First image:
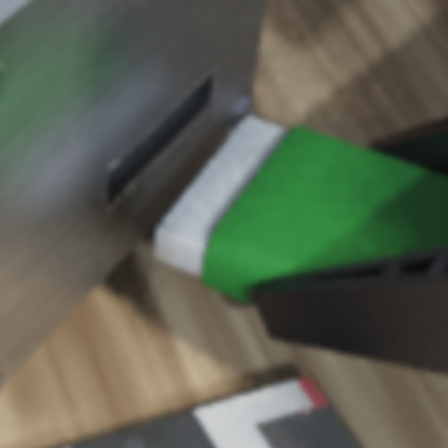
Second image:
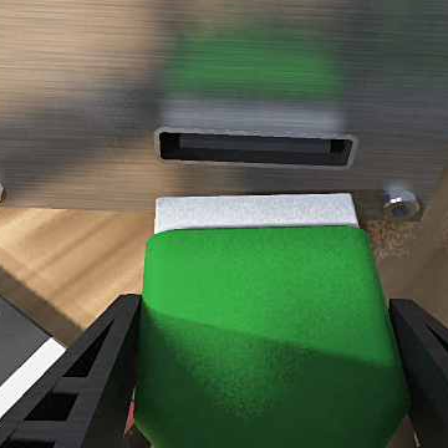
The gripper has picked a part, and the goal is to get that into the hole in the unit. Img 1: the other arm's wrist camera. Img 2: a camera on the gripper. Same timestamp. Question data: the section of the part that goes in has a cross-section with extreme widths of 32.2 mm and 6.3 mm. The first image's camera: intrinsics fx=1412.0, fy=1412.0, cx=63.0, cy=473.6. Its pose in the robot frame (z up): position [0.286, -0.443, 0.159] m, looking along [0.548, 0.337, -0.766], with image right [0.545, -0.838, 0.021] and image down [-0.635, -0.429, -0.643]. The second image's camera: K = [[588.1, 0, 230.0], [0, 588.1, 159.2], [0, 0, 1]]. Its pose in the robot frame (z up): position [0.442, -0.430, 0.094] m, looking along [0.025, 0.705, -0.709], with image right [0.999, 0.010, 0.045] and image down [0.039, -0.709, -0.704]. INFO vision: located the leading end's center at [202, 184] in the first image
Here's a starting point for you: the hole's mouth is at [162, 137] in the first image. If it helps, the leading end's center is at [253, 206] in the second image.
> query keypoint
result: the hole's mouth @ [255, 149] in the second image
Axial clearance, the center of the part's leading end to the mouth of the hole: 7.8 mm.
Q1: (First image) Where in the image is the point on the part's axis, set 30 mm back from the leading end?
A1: [379, 251]
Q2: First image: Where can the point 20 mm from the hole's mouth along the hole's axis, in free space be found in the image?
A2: [275, 183]
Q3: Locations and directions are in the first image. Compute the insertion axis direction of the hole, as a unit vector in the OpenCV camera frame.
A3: [-0.84, -0.43, 0.34]
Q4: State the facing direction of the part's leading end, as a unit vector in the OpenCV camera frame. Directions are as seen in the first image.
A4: [-0.87, -0.40, 0.30]
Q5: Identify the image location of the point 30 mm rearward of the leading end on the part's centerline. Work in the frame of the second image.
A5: [269, 381]
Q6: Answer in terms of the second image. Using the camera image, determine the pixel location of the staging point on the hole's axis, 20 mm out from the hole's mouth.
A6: [258, 245]
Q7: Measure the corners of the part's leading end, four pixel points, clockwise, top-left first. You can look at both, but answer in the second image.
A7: [156, 196], [351, 192], [346, 216], [158, 220]
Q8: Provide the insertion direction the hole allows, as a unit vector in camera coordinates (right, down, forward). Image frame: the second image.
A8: [0.01, -0.71, 0.70]
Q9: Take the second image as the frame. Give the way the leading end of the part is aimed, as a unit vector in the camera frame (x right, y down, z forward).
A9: [-0.04, -0.71, 0.70]
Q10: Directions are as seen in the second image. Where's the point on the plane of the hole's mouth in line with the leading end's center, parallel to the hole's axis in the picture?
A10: [253, 173]
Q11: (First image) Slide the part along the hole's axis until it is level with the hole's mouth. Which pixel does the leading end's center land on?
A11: [159, 167]
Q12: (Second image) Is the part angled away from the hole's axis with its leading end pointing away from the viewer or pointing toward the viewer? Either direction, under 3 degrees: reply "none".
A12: none
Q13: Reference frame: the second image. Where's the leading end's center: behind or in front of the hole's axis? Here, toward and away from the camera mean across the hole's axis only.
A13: Behind
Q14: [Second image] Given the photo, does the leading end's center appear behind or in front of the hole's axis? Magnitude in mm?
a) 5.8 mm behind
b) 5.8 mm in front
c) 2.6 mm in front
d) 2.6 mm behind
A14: a
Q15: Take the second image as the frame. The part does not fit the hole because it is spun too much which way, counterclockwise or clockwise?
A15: counterclockwise
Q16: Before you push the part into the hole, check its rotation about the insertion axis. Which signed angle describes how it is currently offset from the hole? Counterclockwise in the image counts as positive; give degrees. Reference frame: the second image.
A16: +2°
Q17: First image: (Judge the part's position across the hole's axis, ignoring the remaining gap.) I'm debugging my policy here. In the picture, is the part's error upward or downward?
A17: Downward
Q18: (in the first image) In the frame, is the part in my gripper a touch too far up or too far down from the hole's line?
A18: down
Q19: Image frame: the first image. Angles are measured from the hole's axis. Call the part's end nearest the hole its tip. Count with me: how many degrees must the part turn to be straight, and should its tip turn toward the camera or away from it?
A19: 3 degrees, away from the camera.
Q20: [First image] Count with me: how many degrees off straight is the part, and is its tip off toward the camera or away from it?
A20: 3 degrees, toward the camera.
